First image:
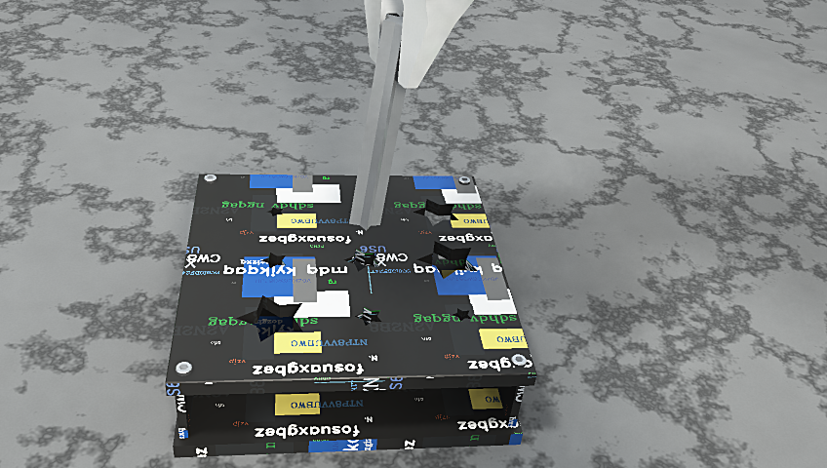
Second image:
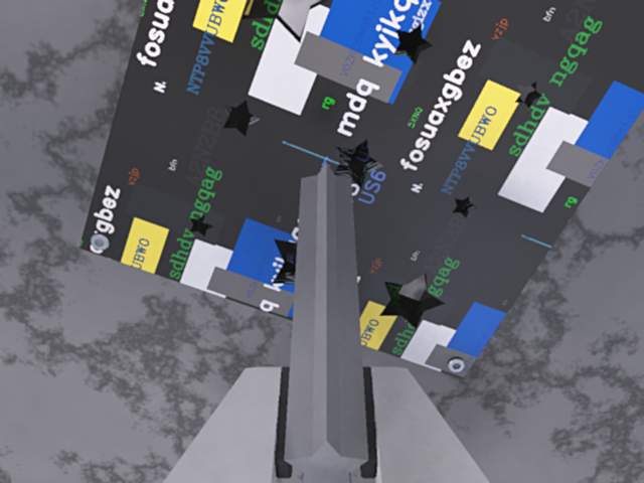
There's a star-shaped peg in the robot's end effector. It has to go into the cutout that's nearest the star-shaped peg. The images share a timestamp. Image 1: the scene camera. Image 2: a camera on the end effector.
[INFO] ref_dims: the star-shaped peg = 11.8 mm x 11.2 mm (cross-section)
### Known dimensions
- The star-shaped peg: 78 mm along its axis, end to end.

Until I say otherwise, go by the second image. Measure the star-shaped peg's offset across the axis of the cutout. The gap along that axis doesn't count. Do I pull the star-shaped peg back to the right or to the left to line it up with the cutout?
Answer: right
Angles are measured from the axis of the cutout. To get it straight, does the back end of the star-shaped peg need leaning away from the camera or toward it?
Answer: Toward the camera
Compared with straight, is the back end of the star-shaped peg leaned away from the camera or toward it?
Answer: Away from the camera
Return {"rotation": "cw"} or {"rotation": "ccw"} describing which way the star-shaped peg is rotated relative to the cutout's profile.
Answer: {"rotation": "ccw"}
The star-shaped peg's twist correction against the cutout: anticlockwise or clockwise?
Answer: The twist correction is clockwise.
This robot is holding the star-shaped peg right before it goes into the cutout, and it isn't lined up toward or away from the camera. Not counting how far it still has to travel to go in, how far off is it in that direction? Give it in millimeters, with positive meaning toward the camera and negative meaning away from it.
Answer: +5.0 mm
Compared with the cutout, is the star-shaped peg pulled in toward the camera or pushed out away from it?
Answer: Pulled in
